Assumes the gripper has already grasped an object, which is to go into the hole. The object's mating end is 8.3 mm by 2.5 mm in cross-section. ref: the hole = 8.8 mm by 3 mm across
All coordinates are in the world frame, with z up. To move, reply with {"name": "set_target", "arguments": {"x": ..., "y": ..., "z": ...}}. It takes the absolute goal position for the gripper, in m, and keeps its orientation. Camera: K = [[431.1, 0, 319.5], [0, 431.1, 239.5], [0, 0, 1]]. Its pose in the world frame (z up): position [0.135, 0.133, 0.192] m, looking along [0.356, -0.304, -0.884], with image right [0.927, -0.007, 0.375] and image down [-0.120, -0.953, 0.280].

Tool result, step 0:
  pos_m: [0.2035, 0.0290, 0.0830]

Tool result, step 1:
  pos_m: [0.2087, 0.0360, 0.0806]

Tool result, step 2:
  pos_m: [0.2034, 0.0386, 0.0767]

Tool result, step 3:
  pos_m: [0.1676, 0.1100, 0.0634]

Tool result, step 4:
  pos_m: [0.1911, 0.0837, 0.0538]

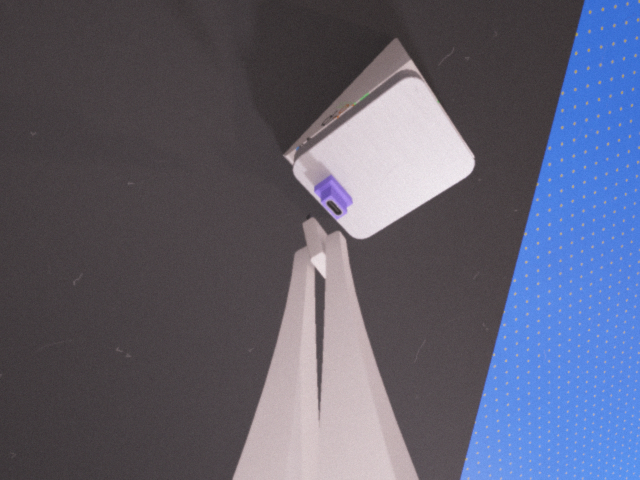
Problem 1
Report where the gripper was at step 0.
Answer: [0.2035, 0.0290, 0.0830]
